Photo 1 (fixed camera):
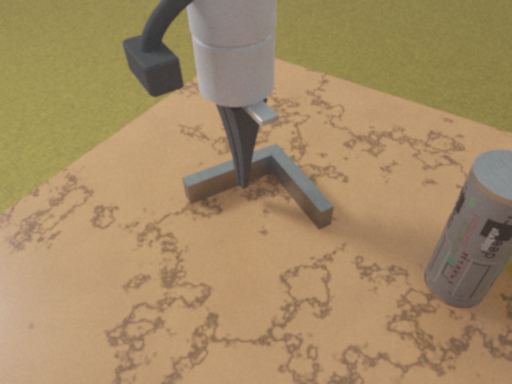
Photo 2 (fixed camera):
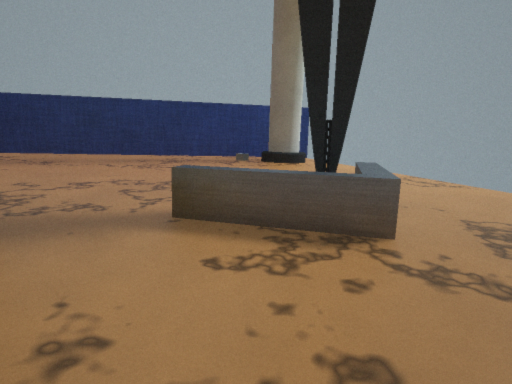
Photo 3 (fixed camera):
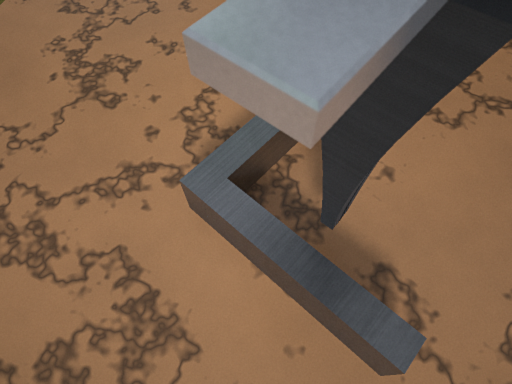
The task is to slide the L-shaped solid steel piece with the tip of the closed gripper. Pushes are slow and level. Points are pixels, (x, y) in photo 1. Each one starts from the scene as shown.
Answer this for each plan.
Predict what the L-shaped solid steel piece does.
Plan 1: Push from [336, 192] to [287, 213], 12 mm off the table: It slides, and turns clockwise by about 25° (seen from above).
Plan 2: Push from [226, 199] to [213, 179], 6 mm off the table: It slides, and turns clockwise by about 15° (seen from above).
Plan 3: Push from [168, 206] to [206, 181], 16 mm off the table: It slides, and turns clockwise by about 10° (seen from above).
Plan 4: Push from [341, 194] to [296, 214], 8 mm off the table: It slides, and turns clockwise by about 20° (seen from above).
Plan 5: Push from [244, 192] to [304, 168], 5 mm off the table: It slides along with almost no turn.
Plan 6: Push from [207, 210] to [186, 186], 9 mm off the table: It slides, and turns clockwise by about 15° (seen from above).
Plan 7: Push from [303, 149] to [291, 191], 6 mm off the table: It slides, and turns clockwise by about 15° (seen from above).
